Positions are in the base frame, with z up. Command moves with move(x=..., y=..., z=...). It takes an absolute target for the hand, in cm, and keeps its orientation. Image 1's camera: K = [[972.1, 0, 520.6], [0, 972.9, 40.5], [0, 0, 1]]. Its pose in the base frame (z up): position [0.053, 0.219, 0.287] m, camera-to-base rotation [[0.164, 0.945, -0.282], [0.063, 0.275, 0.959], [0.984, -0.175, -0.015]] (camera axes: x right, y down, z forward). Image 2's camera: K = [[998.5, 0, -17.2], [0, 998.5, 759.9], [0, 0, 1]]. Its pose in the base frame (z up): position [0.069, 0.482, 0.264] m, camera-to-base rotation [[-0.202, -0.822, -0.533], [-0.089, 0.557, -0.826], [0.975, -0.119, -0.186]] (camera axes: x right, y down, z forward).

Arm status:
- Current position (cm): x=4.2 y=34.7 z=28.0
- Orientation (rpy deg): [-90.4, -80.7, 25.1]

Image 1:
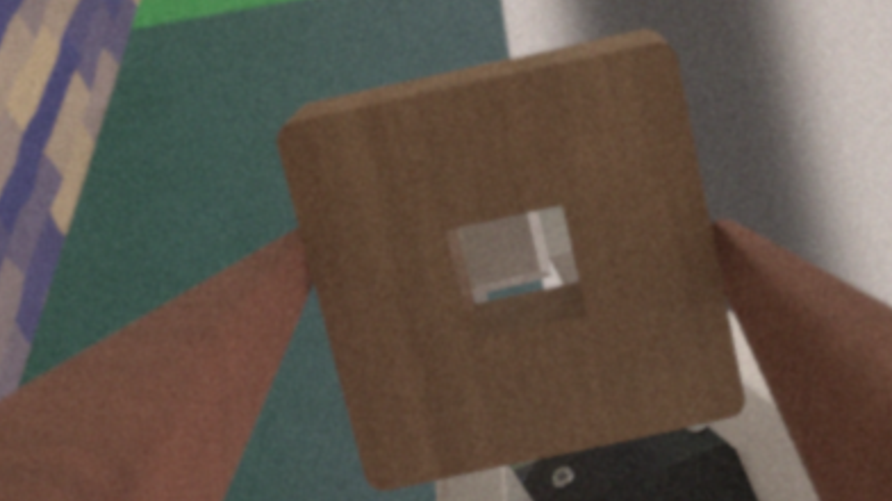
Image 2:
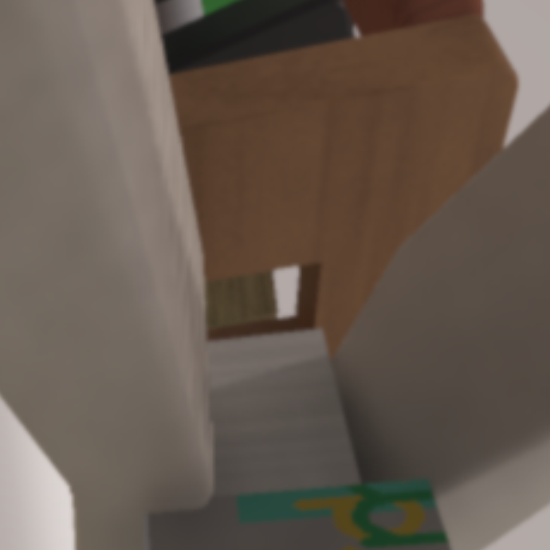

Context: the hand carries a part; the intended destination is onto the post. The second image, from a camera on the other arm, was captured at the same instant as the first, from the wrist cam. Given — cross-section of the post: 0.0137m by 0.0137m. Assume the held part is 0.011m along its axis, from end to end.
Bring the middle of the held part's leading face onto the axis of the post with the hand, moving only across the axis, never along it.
move(x=4.6, y=34.8, z=27.8)
